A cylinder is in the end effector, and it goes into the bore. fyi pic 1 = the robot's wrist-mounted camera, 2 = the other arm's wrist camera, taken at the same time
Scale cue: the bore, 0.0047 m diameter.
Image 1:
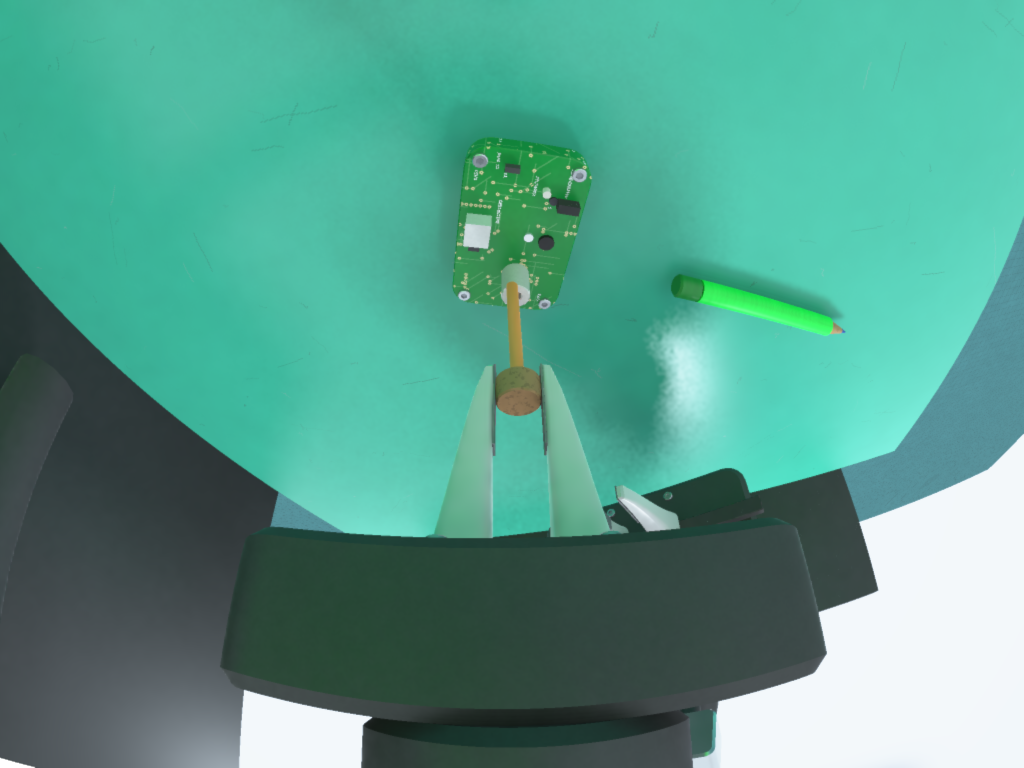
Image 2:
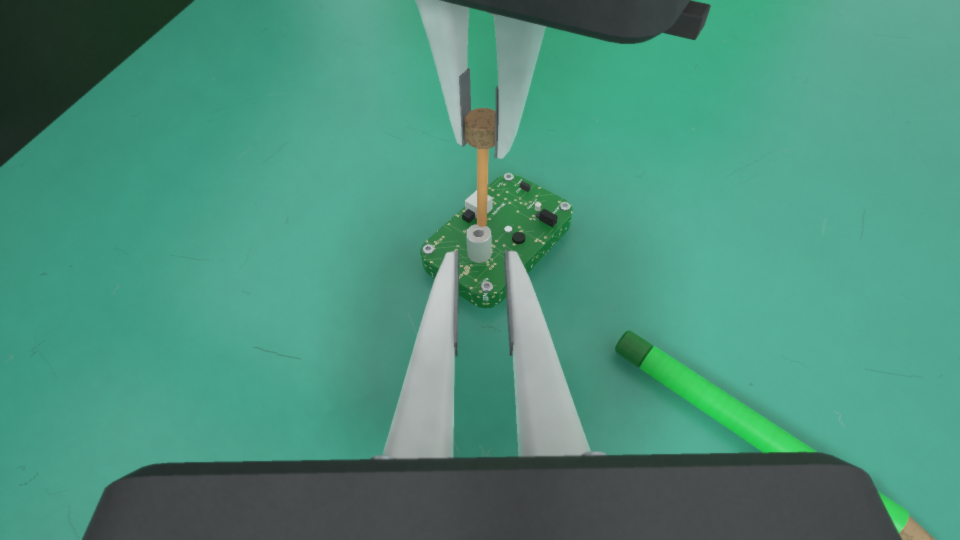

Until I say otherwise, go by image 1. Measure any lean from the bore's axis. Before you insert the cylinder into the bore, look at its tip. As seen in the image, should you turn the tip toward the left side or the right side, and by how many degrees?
The right side, 2 degrees
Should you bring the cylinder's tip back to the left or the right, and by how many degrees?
The right, 2°
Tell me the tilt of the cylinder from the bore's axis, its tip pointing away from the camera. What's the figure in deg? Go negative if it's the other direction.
1
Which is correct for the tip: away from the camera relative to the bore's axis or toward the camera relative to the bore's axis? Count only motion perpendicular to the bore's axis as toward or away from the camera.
Toward
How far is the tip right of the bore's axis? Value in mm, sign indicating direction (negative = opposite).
-1.3
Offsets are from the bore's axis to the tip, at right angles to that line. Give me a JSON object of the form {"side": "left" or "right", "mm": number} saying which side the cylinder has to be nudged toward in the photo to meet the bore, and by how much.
{"side": "right", "mm": 1.3}
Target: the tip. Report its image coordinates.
(512, 286)
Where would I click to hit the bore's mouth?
(515, 296)
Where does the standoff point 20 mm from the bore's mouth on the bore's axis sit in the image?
(516, 332)
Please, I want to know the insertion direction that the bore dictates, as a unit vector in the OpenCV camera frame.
[-0.02, -0.78, 0.63]
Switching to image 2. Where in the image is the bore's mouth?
(478, 232)
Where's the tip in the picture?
(481, 223)
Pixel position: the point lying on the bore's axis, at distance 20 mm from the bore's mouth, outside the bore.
(477, 201)
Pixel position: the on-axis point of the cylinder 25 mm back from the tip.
(482, 182)
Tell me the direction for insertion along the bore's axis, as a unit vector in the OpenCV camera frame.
[0.03, 0.61, 0.79]
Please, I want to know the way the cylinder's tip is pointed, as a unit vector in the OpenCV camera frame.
[-0.01, 0.61, 0.79]
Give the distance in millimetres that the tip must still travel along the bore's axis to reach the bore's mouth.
0.2 mm
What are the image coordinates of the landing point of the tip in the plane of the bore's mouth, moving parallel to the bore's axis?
(481, 223)
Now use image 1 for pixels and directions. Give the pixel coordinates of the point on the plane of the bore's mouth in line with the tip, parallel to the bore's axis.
(512, 285)
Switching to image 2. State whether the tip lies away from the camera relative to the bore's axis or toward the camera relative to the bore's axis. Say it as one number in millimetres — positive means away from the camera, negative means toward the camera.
5.5
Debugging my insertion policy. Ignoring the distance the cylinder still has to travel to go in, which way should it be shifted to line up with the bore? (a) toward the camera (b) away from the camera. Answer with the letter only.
a
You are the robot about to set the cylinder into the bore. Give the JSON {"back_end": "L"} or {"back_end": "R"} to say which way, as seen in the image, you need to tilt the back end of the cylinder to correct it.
{"back_end": "L"}
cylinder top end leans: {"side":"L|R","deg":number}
{"side":"R","deg":2}
